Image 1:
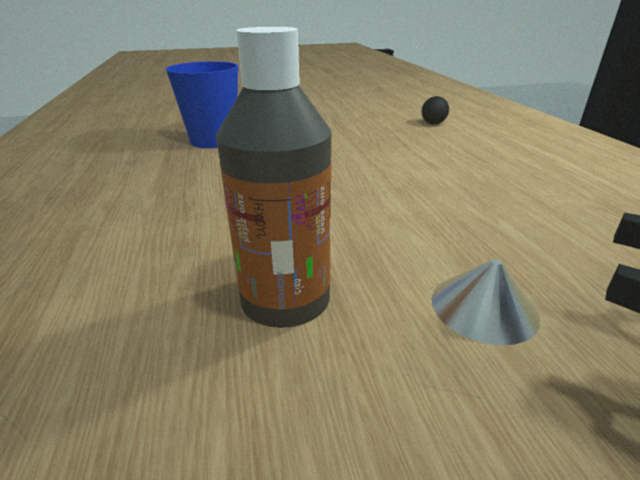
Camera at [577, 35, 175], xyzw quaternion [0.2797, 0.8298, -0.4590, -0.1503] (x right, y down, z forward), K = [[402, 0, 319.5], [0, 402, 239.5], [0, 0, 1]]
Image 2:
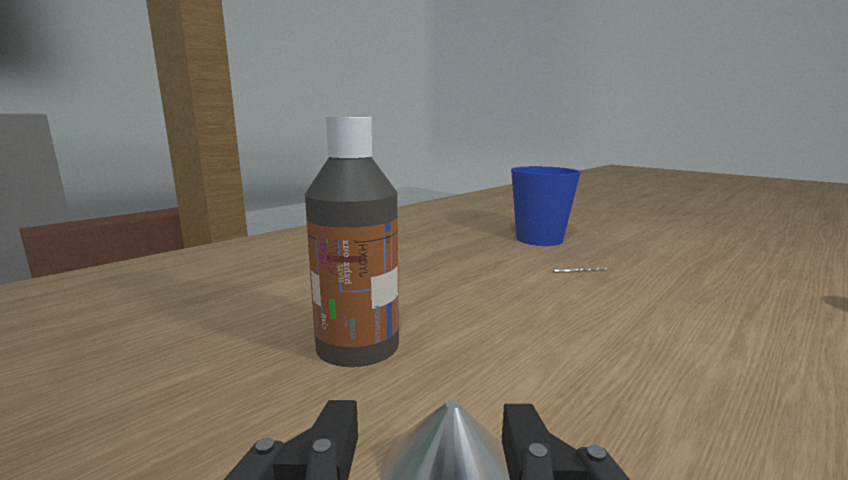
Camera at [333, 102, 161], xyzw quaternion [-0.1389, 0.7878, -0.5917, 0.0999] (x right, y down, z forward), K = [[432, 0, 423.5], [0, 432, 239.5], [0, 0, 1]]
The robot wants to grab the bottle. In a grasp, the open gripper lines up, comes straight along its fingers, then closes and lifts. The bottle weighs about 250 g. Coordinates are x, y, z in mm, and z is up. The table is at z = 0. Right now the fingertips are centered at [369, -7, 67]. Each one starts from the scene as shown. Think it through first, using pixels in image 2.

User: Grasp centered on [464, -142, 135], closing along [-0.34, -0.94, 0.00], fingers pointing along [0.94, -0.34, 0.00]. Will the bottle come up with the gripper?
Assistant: Open fingertips: [327, 159] and [383, 154]
Their height above the table: 135 mm
Way in: clear.
The fingers overlap it by 10 mm from their tips.
They meet a corner or a slope.
That's too steep for friction to hold.
Answer: No

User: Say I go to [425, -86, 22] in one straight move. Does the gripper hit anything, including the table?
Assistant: Path of the gripper's tip: [429, 421] to [380, 376]
Height above the table: 67 mm to 22 mm
After 57 mm, a finger hits the steel cone at [452, 408].
Answer: Yes.
